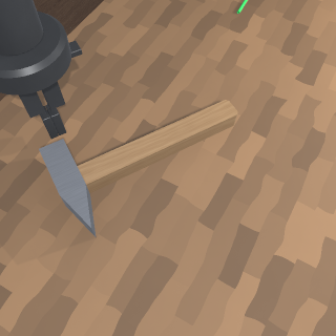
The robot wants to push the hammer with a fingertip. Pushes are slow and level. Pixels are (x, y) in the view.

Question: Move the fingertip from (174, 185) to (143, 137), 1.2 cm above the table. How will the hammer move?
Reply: It slides, and turns counterclockwise by about 25° (seen from above).
